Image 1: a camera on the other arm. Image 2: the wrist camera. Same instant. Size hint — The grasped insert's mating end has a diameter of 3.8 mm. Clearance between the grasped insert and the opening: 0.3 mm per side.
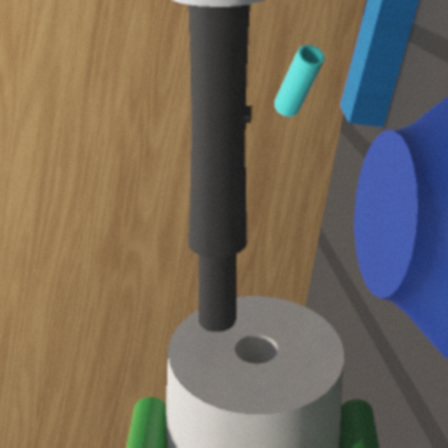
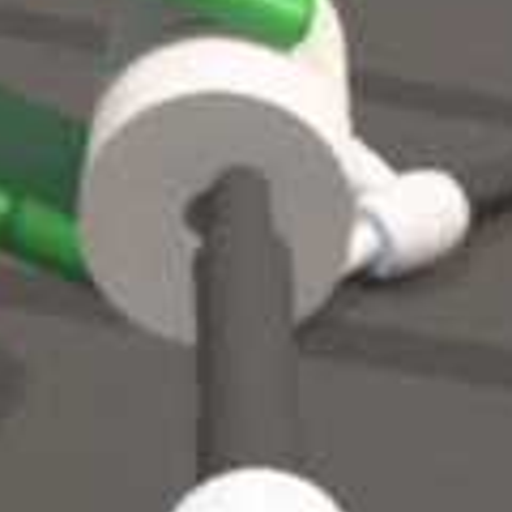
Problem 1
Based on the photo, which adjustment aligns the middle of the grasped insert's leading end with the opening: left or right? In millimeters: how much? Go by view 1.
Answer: 4 mm right
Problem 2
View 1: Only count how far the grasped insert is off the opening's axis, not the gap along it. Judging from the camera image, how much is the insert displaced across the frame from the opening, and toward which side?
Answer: 4 mm toward the left
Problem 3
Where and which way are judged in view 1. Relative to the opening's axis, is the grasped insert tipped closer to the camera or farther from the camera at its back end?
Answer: farther
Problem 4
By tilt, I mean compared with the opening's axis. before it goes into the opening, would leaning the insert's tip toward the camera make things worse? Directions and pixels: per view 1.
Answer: yes
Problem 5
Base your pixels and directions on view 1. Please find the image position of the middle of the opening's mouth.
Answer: (256, 349)
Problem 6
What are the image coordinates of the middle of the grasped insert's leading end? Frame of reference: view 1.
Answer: (217, 321)
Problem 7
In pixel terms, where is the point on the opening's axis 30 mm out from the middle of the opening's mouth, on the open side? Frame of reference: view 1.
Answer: (264, 63)
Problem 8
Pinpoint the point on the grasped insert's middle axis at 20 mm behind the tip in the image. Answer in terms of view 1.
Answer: (218, 129)
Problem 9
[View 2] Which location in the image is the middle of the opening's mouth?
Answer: (216, 219)
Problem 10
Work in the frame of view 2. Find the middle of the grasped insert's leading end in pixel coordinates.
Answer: (239, 191)
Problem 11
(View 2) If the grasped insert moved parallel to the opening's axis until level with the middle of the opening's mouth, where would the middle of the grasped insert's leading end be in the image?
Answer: (240, 165)
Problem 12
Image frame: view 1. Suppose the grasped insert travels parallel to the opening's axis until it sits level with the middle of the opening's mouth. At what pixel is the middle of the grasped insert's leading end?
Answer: (216, 348)
